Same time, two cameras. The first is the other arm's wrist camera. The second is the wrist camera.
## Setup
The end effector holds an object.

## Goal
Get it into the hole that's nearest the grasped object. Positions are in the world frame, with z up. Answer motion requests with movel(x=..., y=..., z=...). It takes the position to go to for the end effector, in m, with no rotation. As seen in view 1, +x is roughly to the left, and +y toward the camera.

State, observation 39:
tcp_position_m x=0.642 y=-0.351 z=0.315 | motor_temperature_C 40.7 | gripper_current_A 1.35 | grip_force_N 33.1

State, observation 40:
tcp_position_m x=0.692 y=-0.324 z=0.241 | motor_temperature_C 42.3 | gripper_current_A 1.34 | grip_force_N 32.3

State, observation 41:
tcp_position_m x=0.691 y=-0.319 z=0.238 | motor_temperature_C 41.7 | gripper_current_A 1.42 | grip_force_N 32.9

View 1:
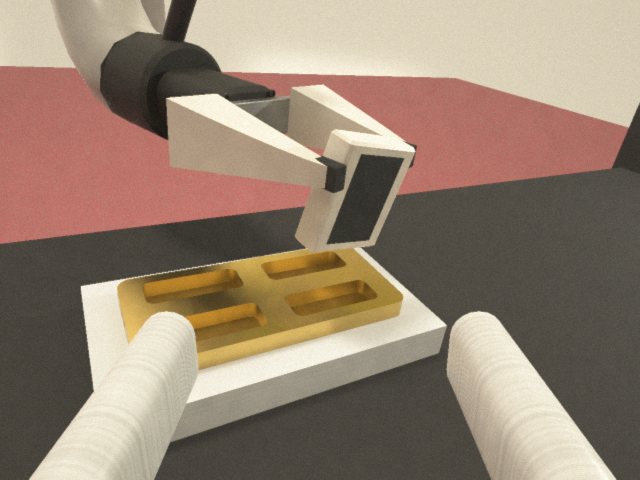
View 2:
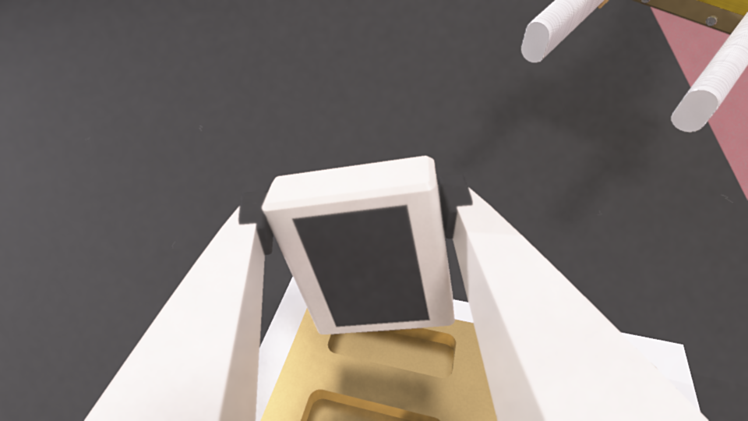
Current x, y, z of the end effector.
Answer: x=0.691 y=-0.319 z=0.238
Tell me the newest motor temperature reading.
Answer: 41.7 C
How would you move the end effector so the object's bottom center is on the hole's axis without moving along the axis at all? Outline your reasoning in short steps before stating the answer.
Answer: Now at x=0.691 y=-0.319 z=0.238
Move by x=-0.002 y=0.005 z=0.000
x: 0.691 - 0.002 = 0.689
y: -0.319 + 0.005 = -0.314
z: 0.238 + 0.000 = 0.238
=> movel(x=0.689, y=-0.314, z=0.238)
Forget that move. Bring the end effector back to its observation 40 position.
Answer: movel(x=0.692, y=-0.324, z=0.241)
